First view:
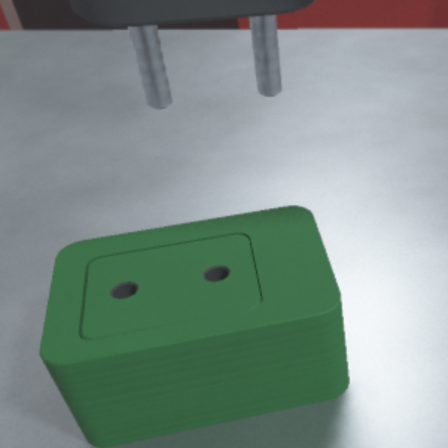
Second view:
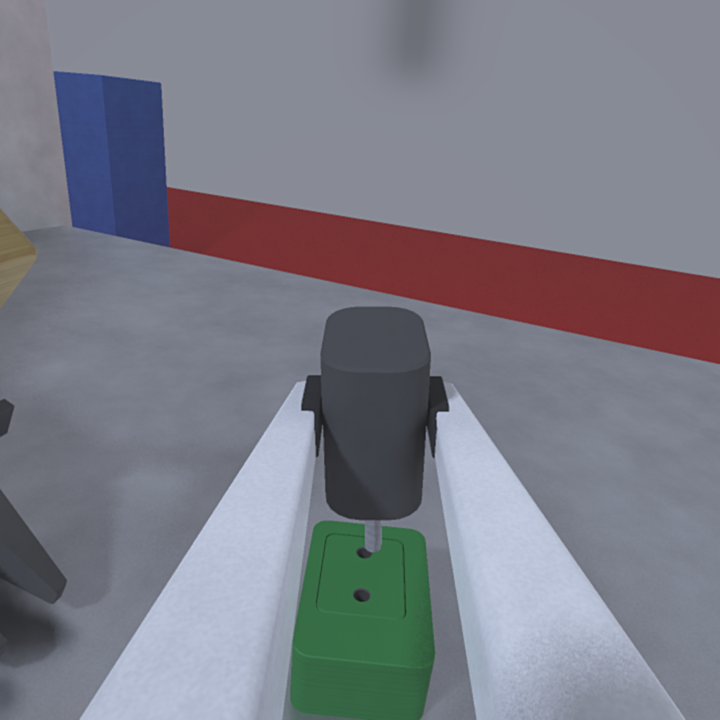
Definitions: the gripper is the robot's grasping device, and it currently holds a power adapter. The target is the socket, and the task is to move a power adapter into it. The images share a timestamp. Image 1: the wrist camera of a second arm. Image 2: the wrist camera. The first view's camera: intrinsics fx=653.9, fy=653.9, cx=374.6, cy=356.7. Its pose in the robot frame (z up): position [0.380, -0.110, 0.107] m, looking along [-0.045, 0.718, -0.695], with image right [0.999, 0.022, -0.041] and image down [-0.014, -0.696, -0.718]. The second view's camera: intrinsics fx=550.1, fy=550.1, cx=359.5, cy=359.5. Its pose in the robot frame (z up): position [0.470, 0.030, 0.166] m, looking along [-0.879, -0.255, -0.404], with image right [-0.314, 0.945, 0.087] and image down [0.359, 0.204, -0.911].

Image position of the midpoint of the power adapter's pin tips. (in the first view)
(216,98)
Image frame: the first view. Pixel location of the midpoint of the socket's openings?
(170,281)
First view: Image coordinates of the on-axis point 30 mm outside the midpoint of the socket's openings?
(127,146)
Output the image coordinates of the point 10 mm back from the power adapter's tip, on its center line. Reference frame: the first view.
(206,39)
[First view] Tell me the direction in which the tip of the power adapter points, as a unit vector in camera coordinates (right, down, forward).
[-0.03, 0.67, 0.74]
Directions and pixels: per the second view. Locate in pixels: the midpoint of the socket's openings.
(363,572)
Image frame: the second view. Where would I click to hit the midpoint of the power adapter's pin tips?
(372,522)
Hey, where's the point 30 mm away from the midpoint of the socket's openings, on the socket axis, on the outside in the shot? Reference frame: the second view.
(371,501)
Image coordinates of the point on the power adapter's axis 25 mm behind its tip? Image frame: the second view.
(373,450)
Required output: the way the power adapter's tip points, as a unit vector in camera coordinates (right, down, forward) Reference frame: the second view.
[0.00, 0.90, 0.45]
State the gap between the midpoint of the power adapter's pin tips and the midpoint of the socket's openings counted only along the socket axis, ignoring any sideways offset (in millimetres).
36.1
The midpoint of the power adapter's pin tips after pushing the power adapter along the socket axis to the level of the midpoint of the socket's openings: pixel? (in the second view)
(361,614)
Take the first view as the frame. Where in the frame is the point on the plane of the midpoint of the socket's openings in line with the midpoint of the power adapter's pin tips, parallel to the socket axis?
(251,266)
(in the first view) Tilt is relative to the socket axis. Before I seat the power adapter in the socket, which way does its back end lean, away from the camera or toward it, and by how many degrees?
Toward the camera, by 5 degrees.
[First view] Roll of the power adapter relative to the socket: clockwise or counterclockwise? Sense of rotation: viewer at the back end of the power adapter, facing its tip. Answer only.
Counterclockwise
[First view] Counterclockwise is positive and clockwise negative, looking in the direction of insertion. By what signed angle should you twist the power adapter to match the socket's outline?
-2°
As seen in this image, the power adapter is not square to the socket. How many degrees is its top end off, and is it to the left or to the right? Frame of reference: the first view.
2 degrees, to the right
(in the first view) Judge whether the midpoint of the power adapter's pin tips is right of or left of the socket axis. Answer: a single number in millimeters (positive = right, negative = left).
16.9
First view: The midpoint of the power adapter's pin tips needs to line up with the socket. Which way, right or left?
Left
